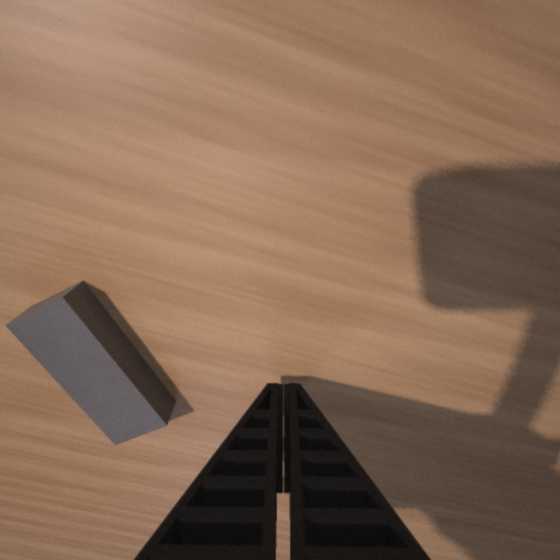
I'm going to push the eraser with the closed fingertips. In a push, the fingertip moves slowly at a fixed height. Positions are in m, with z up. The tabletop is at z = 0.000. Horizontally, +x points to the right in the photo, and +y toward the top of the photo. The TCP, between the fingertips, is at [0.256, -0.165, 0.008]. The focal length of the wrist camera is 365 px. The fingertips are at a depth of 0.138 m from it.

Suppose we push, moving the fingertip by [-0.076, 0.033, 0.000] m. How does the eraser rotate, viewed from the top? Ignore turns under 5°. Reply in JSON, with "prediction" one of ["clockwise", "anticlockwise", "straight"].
{"prediction": "anticlockwise"}
